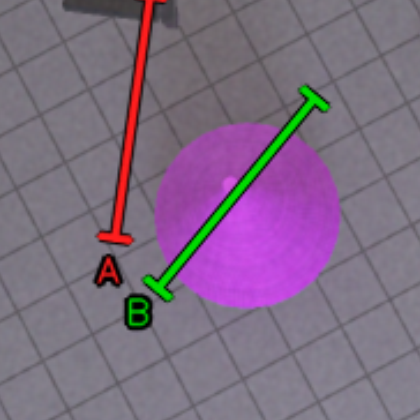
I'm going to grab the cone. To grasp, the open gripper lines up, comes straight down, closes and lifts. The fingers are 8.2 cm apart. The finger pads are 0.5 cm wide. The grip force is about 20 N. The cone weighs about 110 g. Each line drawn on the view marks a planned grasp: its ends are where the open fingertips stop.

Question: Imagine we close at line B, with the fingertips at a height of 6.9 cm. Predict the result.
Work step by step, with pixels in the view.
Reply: Open fingertips: [158, 288] and [314, 98]
Way in: clear.
The fingers overlap it by 2.6 cm from their tips.
Width at the pads: 2.1 cm
Once gripped, the pads press on it about 20° from head-on.
Weight: about 110 g
Center of mass: [243, 207], 0.0 cm horizontally from the middle of where it's gripped
The pads can hold that.
Answer: It's held firmly, and lifts cleanly.
